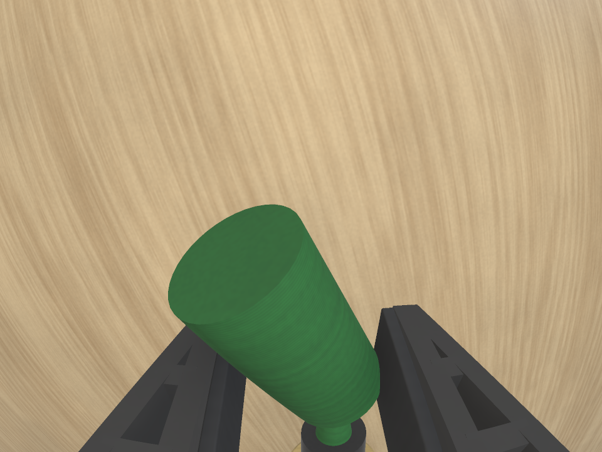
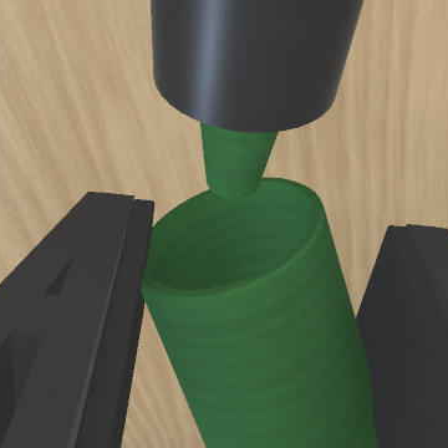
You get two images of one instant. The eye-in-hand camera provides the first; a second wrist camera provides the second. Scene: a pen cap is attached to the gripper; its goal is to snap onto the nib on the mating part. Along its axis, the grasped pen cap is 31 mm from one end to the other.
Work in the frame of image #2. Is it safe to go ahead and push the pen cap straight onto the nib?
No. Swing the pen cap's tail end 23° left and 14° farther from the camera, pivoting on its leading end. Then push it straight on.
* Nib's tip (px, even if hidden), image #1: [334, 400]
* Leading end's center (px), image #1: [334, 381]
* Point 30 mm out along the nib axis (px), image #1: [334, 243]
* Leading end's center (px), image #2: [226, 228]
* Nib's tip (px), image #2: [232, 180]
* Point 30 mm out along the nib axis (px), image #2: [207, 387]
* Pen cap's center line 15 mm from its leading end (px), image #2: [275, 367]
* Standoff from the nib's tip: 5 mm
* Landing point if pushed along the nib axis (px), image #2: [232, 181]
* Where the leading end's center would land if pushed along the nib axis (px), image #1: [334, 401]
